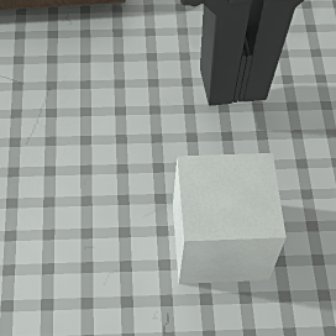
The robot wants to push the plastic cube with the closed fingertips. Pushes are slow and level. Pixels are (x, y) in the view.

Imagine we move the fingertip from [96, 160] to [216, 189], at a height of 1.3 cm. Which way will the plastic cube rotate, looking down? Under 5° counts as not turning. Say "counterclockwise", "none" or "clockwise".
clockwise
